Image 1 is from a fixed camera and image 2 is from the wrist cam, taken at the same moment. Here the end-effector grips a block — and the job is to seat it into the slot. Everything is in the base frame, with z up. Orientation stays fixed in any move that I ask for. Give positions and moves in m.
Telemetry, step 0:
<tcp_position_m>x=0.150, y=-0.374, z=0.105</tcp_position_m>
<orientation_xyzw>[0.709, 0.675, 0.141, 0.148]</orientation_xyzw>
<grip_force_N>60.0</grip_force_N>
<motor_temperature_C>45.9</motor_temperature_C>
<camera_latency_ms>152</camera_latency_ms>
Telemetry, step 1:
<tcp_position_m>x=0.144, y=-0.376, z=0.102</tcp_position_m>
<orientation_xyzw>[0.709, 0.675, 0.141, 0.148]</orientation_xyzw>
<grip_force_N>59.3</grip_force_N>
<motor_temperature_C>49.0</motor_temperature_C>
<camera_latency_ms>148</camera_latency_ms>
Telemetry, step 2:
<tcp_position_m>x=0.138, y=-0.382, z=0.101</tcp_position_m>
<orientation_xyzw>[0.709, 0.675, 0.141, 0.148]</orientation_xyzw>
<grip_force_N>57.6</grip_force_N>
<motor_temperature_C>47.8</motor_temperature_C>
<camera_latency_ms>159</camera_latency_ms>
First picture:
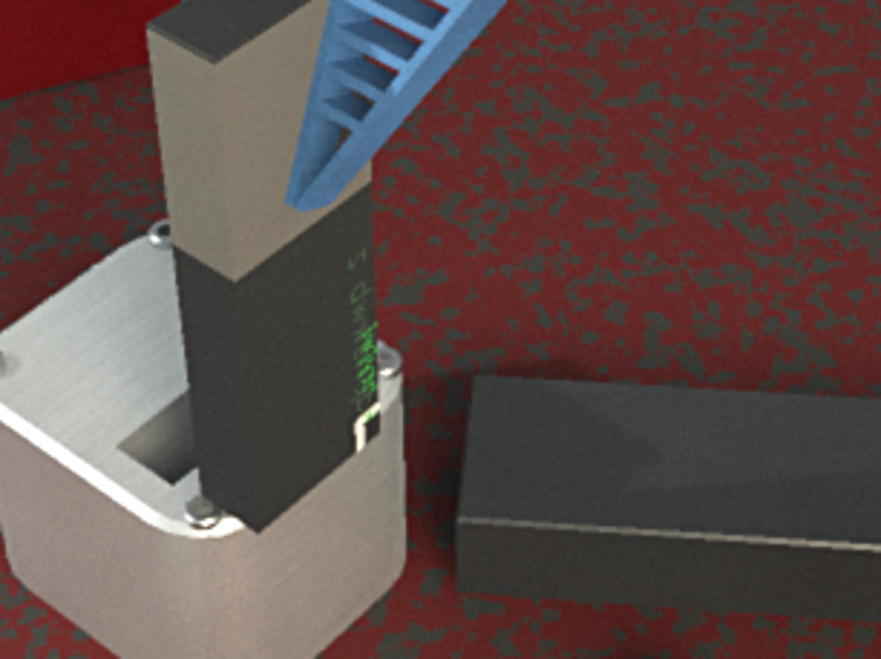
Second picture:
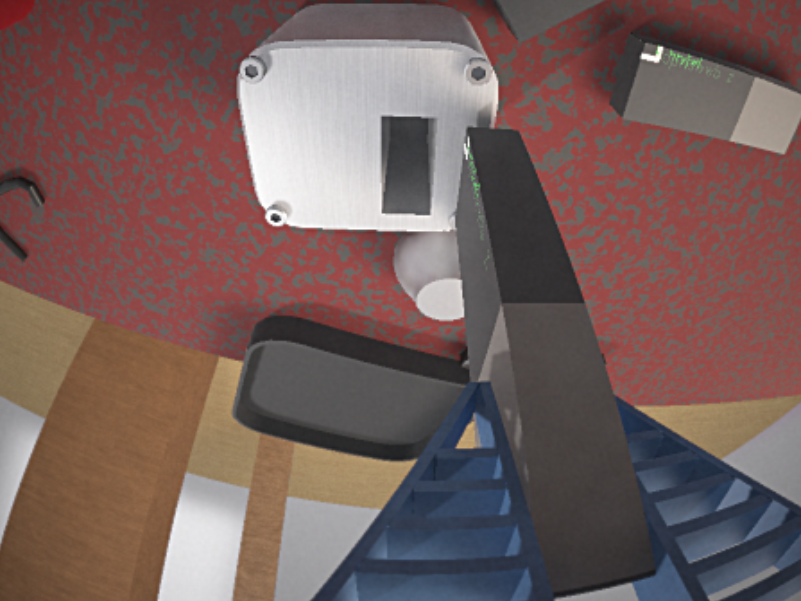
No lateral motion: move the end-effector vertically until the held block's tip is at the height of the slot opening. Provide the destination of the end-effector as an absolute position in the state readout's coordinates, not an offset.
x=0.138, y=-0.382, z=0.099
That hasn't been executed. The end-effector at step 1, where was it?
x=0.144, y=-0.376, z=0.102
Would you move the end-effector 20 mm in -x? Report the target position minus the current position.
x=-0.020, y=0.000, z=0.000
